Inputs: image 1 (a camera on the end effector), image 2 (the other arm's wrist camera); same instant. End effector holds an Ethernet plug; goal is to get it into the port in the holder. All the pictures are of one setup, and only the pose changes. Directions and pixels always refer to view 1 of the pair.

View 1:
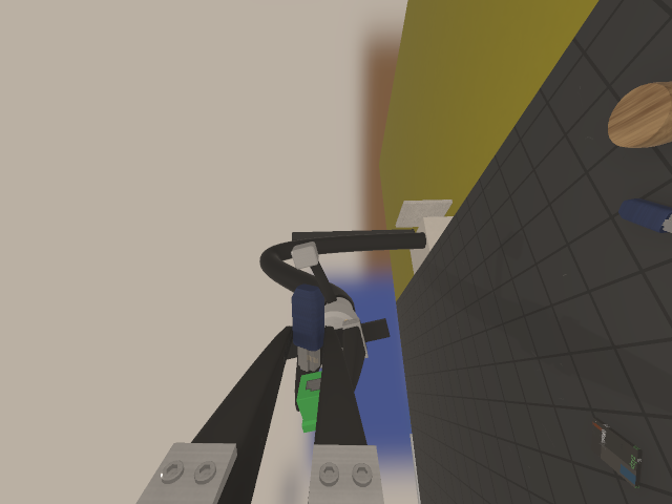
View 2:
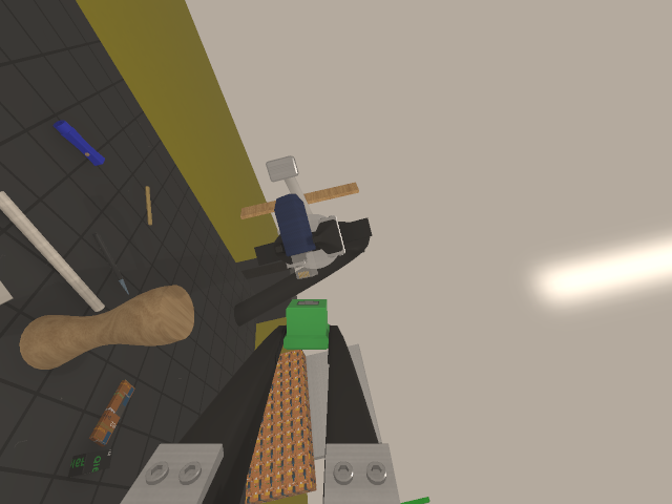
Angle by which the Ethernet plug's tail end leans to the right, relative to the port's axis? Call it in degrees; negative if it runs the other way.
14
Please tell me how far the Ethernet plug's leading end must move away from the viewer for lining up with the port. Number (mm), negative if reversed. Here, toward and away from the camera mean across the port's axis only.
3.1
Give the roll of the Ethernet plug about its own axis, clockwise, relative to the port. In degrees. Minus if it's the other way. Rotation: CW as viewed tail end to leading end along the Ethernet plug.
28
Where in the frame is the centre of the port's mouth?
(315,383)

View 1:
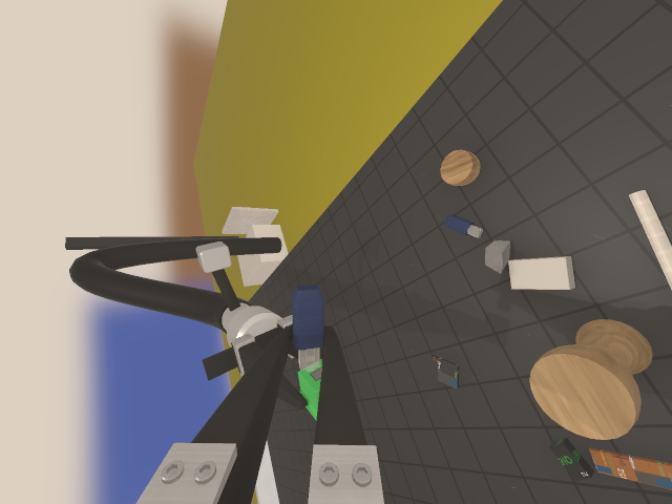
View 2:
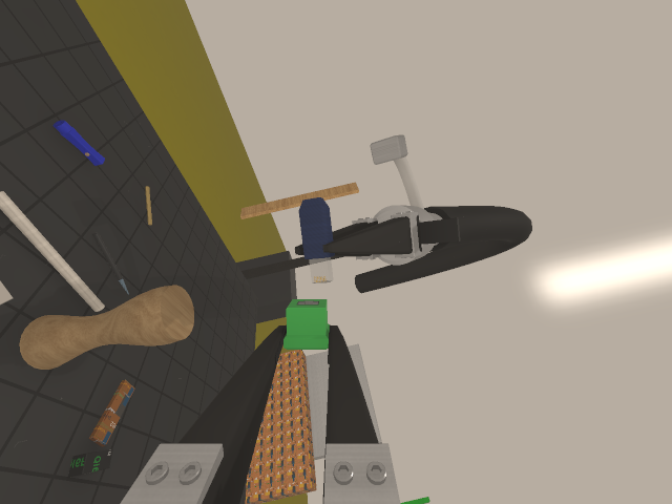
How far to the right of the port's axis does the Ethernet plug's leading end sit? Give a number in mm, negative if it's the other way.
-6.7
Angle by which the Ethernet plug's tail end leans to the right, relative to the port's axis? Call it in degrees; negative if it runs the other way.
6
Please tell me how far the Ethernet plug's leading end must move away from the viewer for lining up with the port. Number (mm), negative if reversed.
6.2
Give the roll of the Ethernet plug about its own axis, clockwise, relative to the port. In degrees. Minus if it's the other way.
21
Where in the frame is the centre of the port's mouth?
(321,372)

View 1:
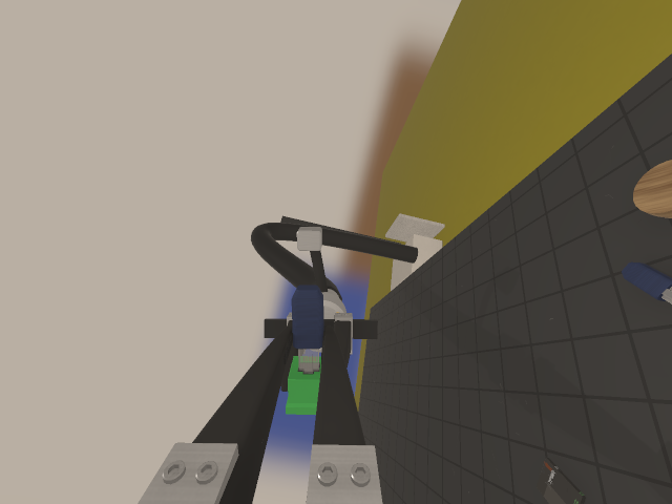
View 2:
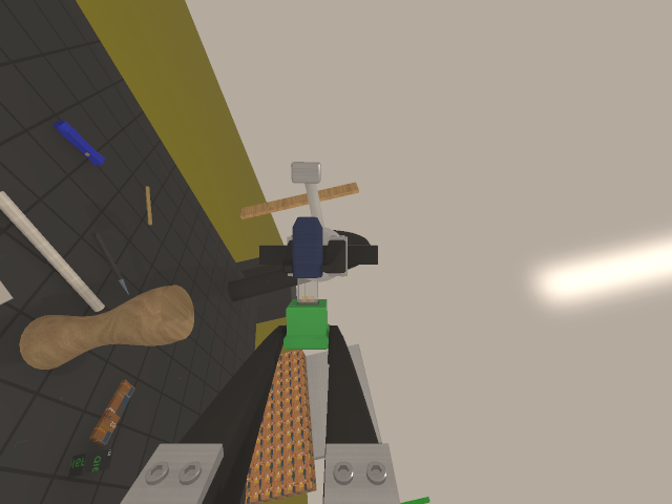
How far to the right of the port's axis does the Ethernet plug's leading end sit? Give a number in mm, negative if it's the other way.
0.0
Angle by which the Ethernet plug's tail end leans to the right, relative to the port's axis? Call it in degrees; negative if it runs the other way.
0
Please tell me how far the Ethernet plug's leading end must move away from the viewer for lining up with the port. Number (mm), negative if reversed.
0.0
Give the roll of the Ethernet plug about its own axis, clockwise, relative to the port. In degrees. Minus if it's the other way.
0
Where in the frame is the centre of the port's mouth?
(309,367)

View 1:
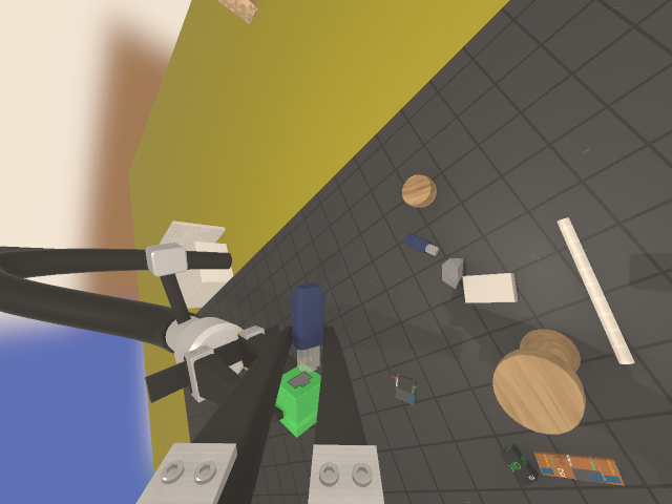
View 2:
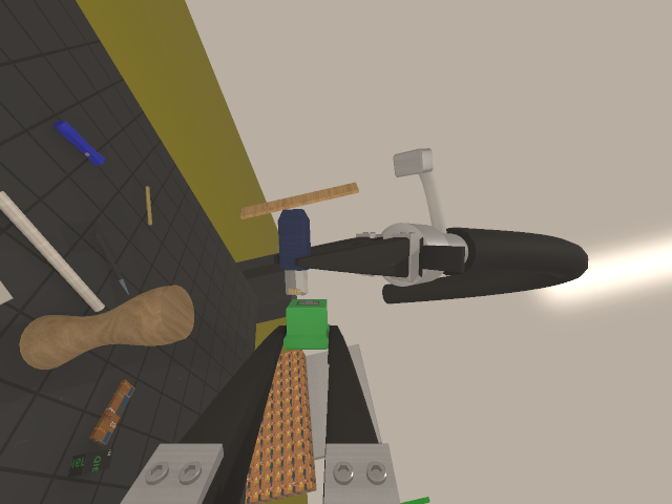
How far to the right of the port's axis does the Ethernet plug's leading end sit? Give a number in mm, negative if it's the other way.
5.2
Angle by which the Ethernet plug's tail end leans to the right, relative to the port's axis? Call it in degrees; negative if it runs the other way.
1
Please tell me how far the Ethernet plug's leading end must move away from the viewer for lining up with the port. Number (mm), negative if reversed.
-4.0
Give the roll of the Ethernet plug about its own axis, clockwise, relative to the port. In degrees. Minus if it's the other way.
15
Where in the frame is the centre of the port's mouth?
(299,379)
